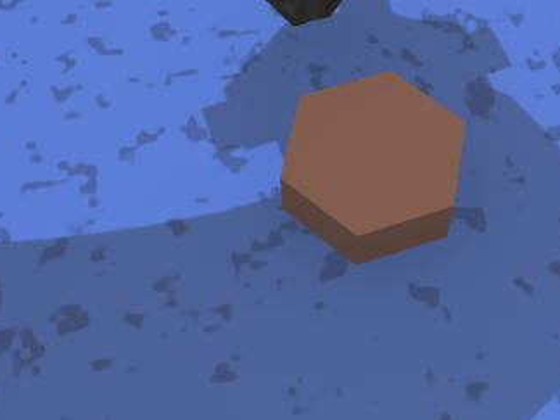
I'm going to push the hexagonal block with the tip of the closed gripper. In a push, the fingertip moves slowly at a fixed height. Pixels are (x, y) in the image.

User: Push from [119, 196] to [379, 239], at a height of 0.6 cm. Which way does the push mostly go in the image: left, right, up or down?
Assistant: right

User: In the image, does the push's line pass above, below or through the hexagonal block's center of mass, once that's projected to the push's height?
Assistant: Below it

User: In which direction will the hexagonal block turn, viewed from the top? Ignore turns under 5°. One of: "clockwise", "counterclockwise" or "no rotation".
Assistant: counterclockwise
